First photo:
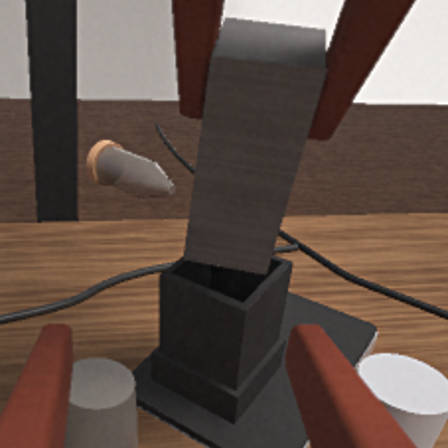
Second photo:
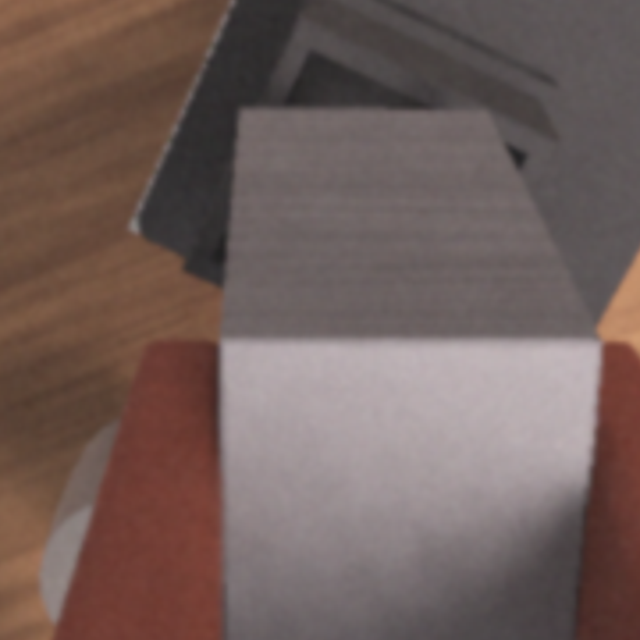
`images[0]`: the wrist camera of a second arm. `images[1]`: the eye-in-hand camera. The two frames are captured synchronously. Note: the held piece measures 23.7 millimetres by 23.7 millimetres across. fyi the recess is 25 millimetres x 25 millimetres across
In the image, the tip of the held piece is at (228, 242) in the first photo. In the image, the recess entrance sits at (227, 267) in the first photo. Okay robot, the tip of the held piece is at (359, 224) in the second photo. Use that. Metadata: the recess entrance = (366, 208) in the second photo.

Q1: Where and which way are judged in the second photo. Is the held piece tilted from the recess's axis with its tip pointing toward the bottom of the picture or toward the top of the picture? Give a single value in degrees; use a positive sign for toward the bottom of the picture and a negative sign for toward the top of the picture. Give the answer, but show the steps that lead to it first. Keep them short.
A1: Tip at (359, 224)
50 mm back along its center line: (396, 459)
If it were straight, that would be at (328, 383)
The difference has a component of 75.5 px toward the bottom of the picture
At about 13.77 px/mm, that's 75.5 / 13.77 = 5.5 mm
Its rear end leans asin(5.5 / 50) = 6° that way, so its tip points toward the top of the picture
Answer: -6
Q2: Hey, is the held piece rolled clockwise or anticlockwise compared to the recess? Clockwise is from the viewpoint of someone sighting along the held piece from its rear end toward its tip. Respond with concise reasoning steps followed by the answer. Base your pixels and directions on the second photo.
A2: Across its tip, its midline runs from (240, 224) to (479, 225)
Matched to the recess, that would run from (251, 177) to (466, 271)
So it's rolled about 25° anticlockwise
Answer: anticlockwise
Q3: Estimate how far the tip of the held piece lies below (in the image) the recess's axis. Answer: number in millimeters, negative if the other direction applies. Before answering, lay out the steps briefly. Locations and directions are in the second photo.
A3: Tip at (359, 224), recess at (366, 208)
Gap along the axis ≈ 9.0 mm
Pushed straight in, it lands at (363, 206)
Its miss has a component of 2.2 px toward the top of the picture
Scale that way ≈ 9.34 px/mm
Offset = 2.2 / 9.34 = 0.2 mm
Answer: -0.2
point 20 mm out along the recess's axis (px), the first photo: (232, 209)
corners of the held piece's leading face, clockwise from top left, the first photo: (195, 212), (271, 225), (266, 275), (182, 260)
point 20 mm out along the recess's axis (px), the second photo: (357, 253)
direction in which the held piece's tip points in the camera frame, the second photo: [0.02, -0.36, 0.93]
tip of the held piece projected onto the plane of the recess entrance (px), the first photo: (226, 267)
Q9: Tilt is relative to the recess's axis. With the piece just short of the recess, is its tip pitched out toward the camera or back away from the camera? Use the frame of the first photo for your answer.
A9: Back away from the camera
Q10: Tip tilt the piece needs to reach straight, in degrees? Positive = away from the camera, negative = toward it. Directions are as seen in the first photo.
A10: -7°
